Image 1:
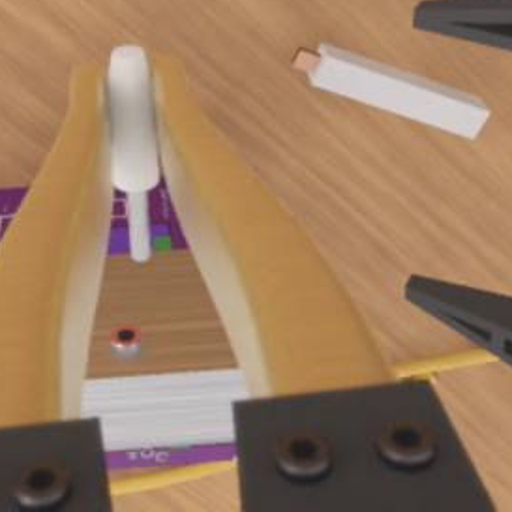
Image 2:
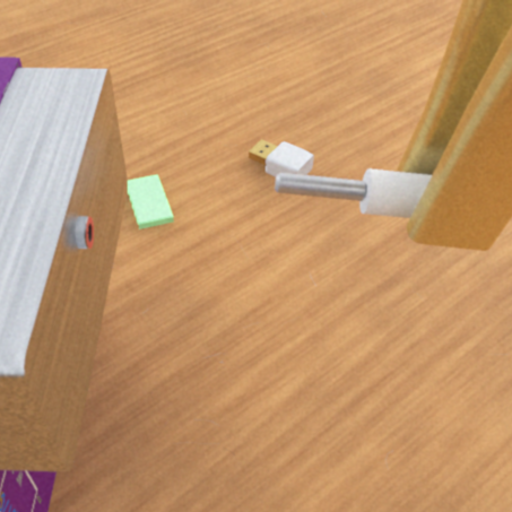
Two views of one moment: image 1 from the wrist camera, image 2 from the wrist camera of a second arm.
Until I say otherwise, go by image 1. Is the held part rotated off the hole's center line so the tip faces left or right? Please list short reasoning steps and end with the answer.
Tip at (141, 257)
30 mm back along its center line: (132, 125)
If it were straight, that would be at (129, 132)
The difference has a component of 4.3 px right
At about 5.29 px/mm, that's 4.3 / 5.29 = 0.8 mm
Its tail end leans asin(0.8 / 30) = 2° that way, so its tip points left
Final answer: left
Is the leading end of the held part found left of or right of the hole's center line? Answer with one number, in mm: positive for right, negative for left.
+5.1
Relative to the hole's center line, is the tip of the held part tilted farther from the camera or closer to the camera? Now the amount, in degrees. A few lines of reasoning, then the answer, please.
If it were straight, the held part would be seen about 50° from end-on
It's seen about 55° from end-on
Its tail end leans 55 - 50 = 5° farther from the camera, so its tip points closer to the camera
Final answer: closer, 5°
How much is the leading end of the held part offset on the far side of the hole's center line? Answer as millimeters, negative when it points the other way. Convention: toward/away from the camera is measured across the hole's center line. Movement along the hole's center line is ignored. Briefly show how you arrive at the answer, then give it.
Image 1: tip at (141, 257), hole at (126, 335)
Image 2: tip at (275, 182), hole at (90, 232)
Let g be the gap along the axis, d the offset away from image 1's camera, and s the offset to the right in image 1
s ≈ 5.1 mm
In image 1 it looks 14.8 mm out along the axis: 0.72 g + 0.7 d - 0.01 s = 14.8
In image 2 it looks 35.7 mm out along the axis: 0.97 g + 0.17 d - 0.16 s = 35.7
Solving: g = 41.4 mm, d = -21.4 mm
Final answer: -21.4
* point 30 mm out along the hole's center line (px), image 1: (115, 237)
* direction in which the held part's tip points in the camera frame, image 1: [0.06, 0.92, 0.40]
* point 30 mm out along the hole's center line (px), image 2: (220, 235)
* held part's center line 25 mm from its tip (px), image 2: (400, 194)
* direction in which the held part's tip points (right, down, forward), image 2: [-1.00, -0.10, -0.03]
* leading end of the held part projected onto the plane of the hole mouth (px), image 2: (66, 178)
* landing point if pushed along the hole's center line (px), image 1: (155, 401)
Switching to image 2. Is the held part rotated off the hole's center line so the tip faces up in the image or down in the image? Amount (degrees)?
up, 5°
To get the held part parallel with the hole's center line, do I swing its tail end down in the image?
no
